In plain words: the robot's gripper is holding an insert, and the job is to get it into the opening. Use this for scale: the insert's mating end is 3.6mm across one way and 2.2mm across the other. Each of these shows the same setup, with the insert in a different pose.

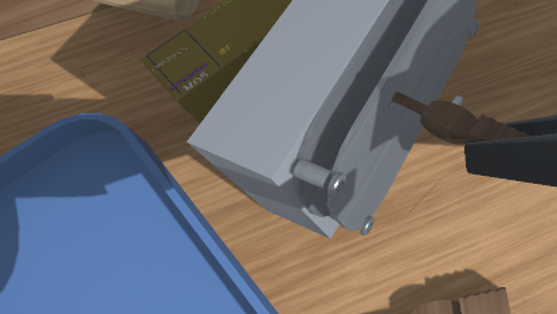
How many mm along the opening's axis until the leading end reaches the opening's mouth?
0 mm

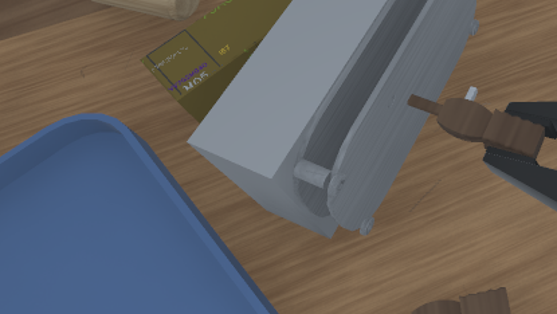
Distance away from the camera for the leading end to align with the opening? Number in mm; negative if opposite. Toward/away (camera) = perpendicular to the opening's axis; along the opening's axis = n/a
-1
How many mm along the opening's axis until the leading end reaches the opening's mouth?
5 mm

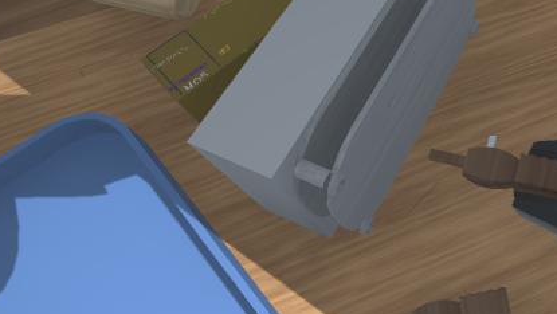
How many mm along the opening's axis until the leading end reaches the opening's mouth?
17 mm

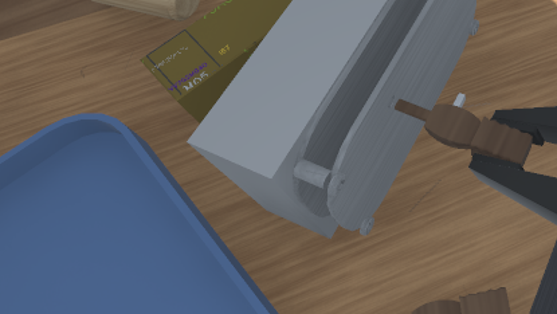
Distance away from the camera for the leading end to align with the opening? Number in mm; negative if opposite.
0
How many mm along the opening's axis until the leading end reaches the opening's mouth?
2 mm

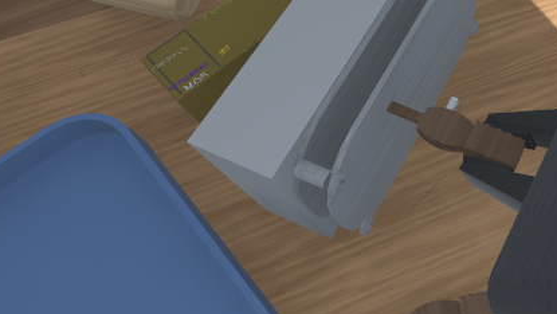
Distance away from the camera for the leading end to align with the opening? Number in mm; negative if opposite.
+1
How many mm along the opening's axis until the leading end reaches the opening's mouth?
0 mm
